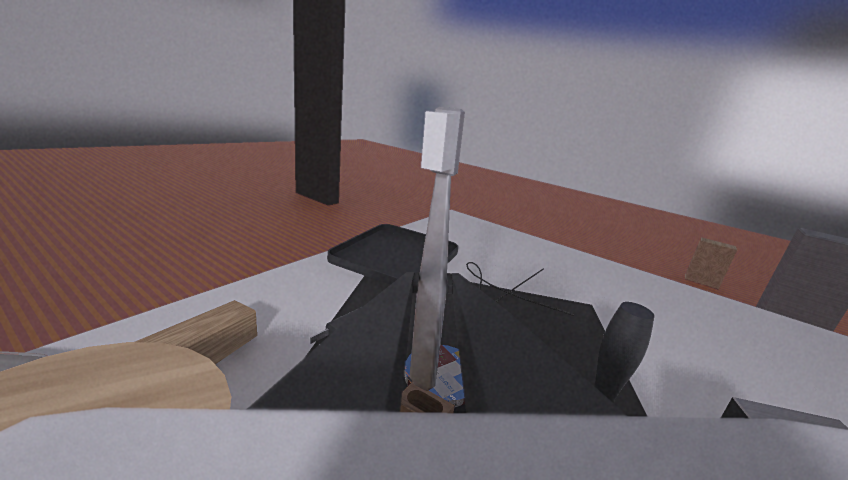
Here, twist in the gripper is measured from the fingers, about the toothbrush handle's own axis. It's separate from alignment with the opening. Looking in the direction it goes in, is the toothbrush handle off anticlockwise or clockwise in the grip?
clockwise
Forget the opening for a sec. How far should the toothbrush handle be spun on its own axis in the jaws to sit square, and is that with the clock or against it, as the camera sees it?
30 degrees against the clock
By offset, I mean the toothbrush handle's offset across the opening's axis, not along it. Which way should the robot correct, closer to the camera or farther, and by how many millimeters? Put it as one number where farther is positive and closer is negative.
-1.4 mm
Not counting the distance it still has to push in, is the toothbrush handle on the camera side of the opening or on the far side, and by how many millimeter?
On the far side, 1.4 mm.
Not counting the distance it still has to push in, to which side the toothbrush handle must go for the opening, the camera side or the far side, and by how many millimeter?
To the camera side, 1.4 mm.
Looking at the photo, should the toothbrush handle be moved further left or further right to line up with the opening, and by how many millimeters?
Further right, 2.9 mm
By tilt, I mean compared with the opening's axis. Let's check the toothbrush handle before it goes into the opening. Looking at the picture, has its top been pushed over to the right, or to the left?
Left
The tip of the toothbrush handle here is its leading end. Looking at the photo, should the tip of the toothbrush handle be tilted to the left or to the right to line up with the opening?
To the left.
